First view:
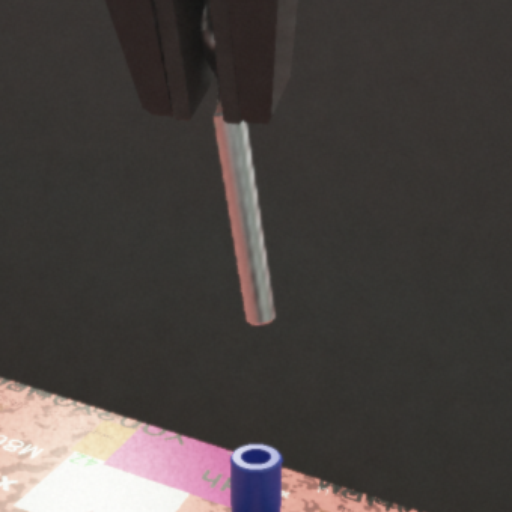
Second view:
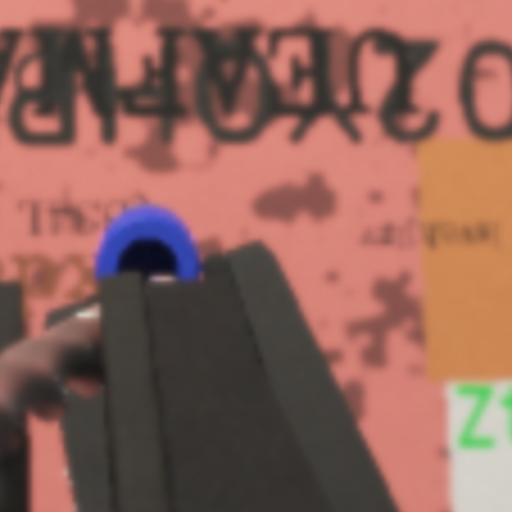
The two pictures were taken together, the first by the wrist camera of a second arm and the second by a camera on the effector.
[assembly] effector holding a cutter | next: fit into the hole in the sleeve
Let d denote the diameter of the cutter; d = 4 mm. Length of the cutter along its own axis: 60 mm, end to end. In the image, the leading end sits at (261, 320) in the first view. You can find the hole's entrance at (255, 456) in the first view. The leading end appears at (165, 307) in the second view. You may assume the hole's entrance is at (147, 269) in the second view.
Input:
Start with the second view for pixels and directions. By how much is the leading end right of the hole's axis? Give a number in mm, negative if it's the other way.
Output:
+1

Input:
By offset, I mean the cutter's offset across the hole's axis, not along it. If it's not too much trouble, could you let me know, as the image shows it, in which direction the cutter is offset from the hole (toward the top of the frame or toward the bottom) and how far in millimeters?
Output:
Toward the bottom of the frame, 1 mm

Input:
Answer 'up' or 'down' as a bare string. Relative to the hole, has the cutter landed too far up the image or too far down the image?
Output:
down

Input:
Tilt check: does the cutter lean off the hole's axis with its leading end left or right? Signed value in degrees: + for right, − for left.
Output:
+9

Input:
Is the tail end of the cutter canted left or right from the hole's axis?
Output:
left

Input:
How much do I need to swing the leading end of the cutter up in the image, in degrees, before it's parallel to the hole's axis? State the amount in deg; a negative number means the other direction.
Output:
0
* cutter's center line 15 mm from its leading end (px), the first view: (244, 209)
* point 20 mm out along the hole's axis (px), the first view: (255, 331)
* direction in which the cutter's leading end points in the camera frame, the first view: [0.15, 0.91, 0.38]
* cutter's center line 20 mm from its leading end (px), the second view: (111, 338)
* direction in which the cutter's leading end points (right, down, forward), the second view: [0.18, 0.14, 0.97]
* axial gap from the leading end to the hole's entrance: 22 mm
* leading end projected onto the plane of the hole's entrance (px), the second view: (163, 282)
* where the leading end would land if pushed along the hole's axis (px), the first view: (261, 461)

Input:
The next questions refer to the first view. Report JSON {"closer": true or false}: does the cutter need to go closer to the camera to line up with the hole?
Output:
{"closer": false}

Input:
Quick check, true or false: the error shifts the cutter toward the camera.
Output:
True

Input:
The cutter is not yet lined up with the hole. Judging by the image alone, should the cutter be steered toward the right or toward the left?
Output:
Toward the left

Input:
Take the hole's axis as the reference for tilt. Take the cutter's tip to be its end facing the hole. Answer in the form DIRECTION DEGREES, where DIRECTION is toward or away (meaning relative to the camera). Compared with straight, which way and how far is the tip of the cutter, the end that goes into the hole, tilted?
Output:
toward 3

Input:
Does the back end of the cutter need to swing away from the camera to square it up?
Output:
No
